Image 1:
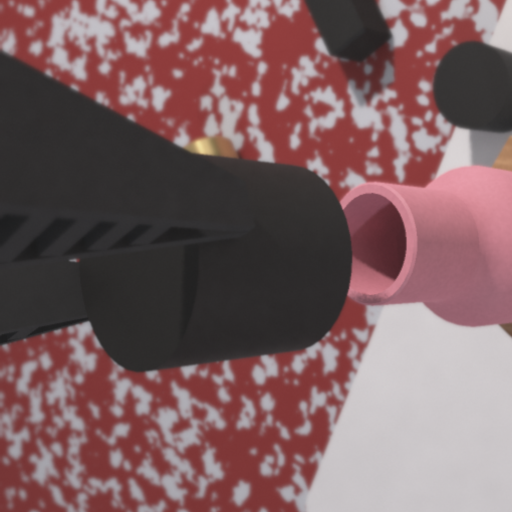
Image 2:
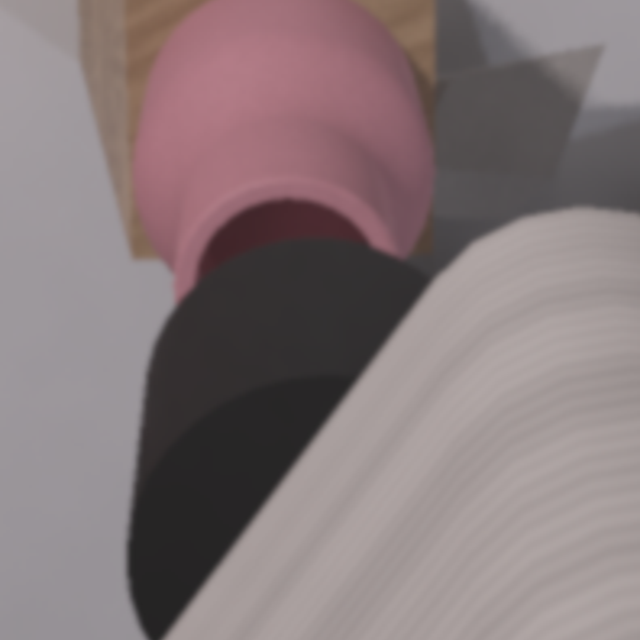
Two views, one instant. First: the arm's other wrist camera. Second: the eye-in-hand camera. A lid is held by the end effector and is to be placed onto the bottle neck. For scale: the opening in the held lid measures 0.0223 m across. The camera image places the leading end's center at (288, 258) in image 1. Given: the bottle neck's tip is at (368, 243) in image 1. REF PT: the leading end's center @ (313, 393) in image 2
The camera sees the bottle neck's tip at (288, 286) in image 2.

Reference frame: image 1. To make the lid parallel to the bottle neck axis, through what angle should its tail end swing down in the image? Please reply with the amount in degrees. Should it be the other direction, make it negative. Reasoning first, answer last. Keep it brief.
Leading end at (288, 258)
20 mm back along its center line: (156, 259)
If it were straight, that would be at (156, 258)
The difference has a component of 1.3 px down in the image
At about 8.21 px/mm, that's 1.3 / 8.21 = 0.2 mm
Its tail end leans asin(0.2 / 20) = 1° that way, so its leading end points up in the image
Answer: -1

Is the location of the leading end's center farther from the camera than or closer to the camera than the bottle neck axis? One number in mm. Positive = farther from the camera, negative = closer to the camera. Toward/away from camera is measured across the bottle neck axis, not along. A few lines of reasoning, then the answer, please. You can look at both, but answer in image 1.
Image 1: leading end at (288, 258), bottle neck at (368, 243)
Image 2: leading end at (313, 393), bottle neck at (288, 286)
Let g be the gap along the axis, d the offset away from image 1's camera, and s the offset downward in image 1
s ≈ 2.4 mm
In image 1 it looks 11.4 mm out along the axis: 0.71 g + 0.71 d - 0.01 s = 11.4
In image 2 it looks 1.7 mm across the axis (right is positive): -0.82 d + 0.57 s = 1.7
Solving: g = 16.5 mm, d = -0.4 mm
Answer: -0.4
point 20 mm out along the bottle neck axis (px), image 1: (266, 241)
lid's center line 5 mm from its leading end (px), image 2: (315, 425)
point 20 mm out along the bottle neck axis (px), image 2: (292, 395)
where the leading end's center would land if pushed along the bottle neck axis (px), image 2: (307, 303)
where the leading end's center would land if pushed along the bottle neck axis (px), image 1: (370, 258)
